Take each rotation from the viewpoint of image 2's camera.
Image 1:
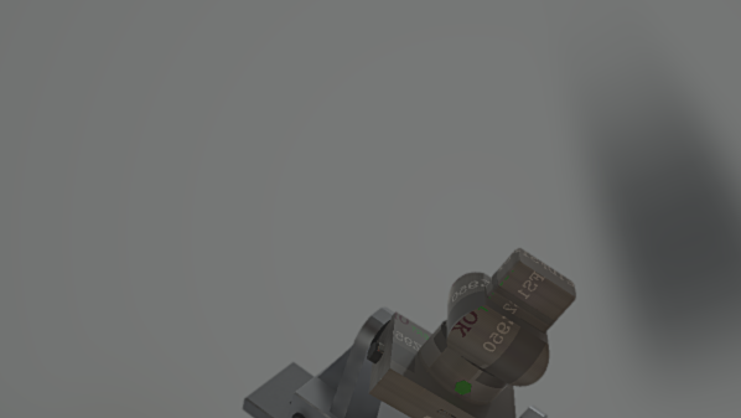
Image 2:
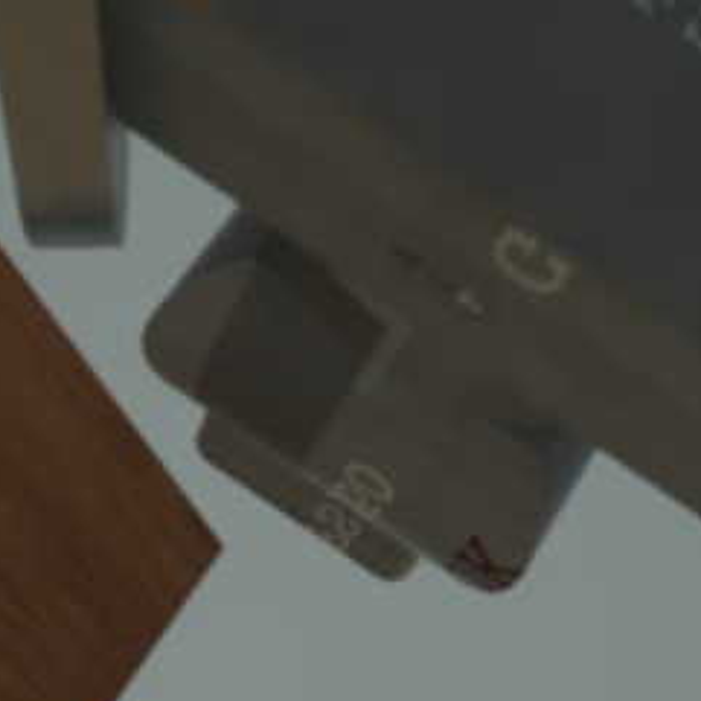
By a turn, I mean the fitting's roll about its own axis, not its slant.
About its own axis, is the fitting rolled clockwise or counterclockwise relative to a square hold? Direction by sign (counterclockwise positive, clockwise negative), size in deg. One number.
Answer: -31.8
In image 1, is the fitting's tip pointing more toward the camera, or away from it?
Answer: toward
